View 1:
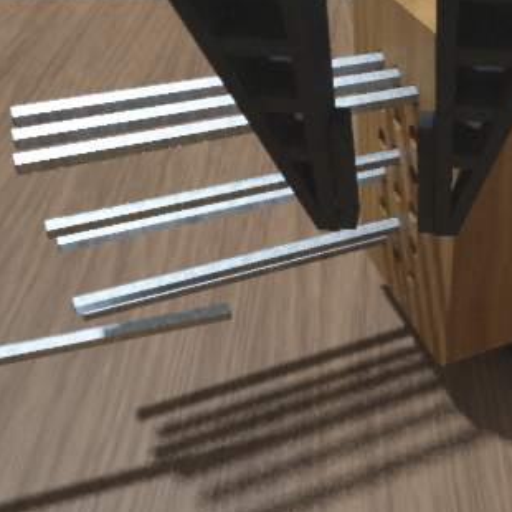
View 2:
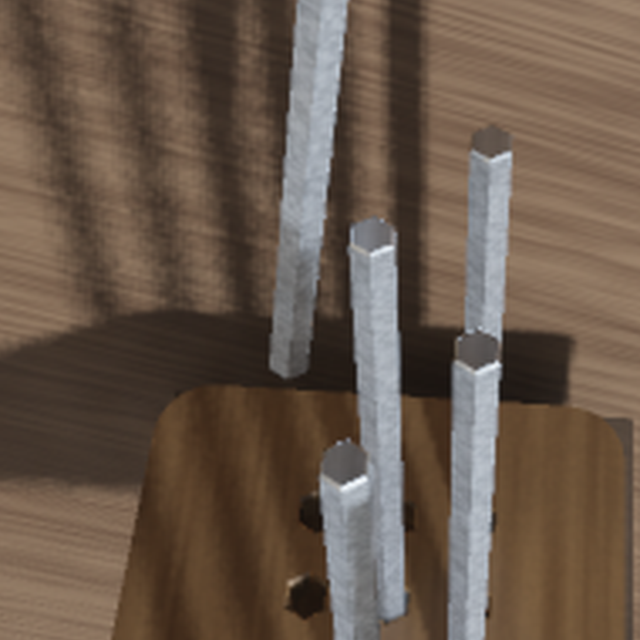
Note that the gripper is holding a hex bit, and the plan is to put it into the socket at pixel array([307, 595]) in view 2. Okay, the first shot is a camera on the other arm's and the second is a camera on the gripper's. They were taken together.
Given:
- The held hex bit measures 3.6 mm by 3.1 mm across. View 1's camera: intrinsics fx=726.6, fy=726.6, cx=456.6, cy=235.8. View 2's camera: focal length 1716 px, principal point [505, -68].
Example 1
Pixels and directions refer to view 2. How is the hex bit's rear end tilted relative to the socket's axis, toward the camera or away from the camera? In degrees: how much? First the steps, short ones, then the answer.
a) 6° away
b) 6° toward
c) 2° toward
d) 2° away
If it were straight, the hex bit would be seen about 30° from end-on
It's seen about 28° from end-on
Its rear end leans 30 - 28 = 2° toward the camera, so its tip points away from the camera
Answer: c
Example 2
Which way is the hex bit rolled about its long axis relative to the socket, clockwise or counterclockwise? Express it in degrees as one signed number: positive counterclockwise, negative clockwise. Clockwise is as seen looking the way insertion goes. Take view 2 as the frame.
1
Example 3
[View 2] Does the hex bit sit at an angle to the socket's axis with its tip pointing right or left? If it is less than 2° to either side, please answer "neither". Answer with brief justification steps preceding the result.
Tip at [289, 361]
30 mm back along its center line: [309, 151]
If it were straight, that would be at [263, 144]
The difference has a component of 43.8 px right
At about 14.47 px/mm, that's 43.8 / 14.47 = 3.0 mm
Its rear end leans asin(3.0 / 30) = 6° that way, so its tip points left
Answer: Left
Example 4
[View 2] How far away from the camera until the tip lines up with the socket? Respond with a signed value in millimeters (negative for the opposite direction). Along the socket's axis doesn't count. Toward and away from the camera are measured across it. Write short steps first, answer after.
View 2: tip at [289, 361], socket at [307, 595]
View 1: tip at [230, 310], socket at [411, 245]
Let g be the gap along the axis, d the offset away from view 2's camera, and s the offset to the right in view 2
s ≈ 1.0 mm
In view 2 it looks 18.2 mm out along the axis: 0.38 g + 0.92 d - 0.01 s = 18.2
In view 1 it looks 36.5 mm out along the axis: 0.94 g + 0.14 d + 0.29 s = 36.5
Solving: g = 37.9 mm, d = 4.1 mm
Answer: -4.1
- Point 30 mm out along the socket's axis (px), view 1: [268, 283]
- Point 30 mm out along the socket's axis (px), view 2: [288, 451]
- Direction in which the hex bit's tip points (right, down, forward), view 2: [-0.14, 0.67, 0.73]
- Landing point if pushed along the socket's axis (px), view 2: [312, 554]
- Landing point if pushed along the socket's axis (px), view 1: [411, 261]
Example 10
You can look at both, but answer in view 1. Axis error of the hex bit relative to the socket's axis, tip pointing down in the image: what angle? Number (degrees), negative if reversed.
4
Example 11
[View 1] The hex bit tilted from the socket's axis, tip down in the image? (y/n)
Yes
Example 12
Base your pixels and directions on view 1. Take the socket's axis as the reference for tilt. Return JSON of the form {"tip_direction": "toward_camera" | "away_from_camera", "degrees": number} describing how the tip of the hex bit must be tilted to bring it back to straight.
{"tip_direction": "away_from_camera", "degrees": 4}
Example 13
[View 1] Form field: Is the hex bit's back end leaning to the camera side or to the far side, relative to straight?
The back end leans 4° to the far side.
